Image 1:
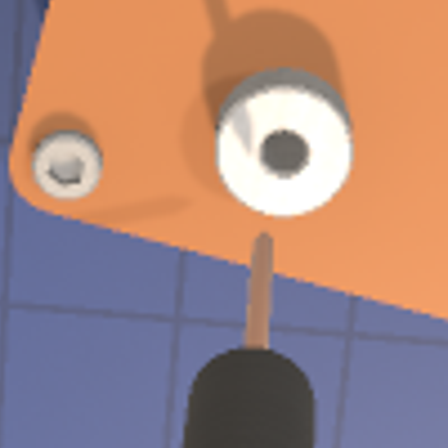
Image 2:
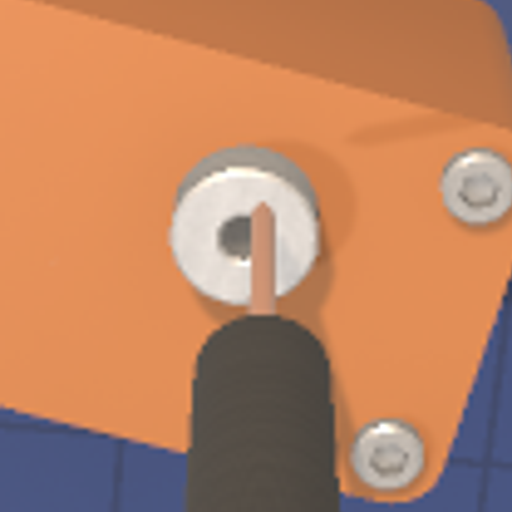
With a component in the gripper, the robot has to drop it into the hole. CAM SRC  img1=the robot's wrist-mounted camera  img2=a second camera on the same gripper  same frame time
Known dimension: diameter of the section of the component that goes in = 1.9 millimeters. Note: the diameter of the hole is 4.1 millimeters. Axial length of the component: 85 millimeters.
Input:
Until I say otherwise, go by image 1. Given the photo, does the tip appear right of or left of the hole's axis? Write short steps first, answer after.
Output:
Tip at (264, 231), hole at (283, 153)
Gap along the axis ≈ 5.0 mm
Pushed straight in, it lands at (265, 210)
Its miss has a component of 18.0 px left
Scale that way ≈ 10.9 px/mm
Offset = 18.0 / 10.9 = 1.7 mm
Final answer: Left
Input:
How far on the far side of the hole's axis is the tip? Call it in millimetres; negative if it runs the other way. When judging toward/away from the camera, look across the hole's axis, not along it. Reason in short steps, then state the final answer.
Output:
Image 1: tip at (264, 231), hole at (283, 153)
Image 2: tip at (262, 202), hole at (244, 240)
Let g be the gap along the axis, d the offset away from image 1's camera, and s the offset to the right in image 1
s ≈ -1.6 mm
In image 1 it looks 7.0 mm out along the axis: 0.34 g + 0.94 d + 0.01 s = 7.0
In image 2 it looks -3.2 mm out along the axis: 0.41 g - 0.91 d + 0.05 s = -3.2
Solving: g = 5.0 mm, d = 5.7 mm
Final answer: 5.7
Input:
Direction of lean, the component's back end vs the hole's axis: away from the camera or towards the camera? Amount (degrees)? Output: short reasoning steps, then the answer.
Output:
Tip at (264, 231)
30 mm back along its center line: (252, 390)
If it were straight, that would be at (260, 381)
The difference has a component of 9.1 px away from the camera
At about 11.99 px/mm, that's 9.1 / 11.99 = 0.8 mm
Its back end leans asin(0.8 / 30) = 2° that way, so its tip points towards the camera
Final answer: Away, 2 degrees
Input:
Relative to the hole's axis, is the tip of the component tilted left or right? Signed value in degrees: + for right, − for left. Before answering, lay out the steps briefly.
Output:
Tip at (264, 231)
30 mm back along its center line: (252, 390)
If it were straight, that would be at (260, 381)
The difference has a component of 7.7 px left
At about 13.3 px/mm, that's 7.7 / 13.3 = 0.6 mm
Its back end leans asin(0.6 / 30) = 1° that way, so its tip points right
Final answer: 1
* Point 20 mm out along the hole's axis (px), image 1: (283, 236)
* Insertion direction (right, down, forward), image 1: [0.01, -0.33, 0.94]
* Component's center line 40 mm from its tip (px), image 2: (262, 432)
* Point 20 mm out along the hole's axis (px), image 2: (237, 347)
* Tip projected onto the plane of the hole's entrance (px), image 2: (263, 179)
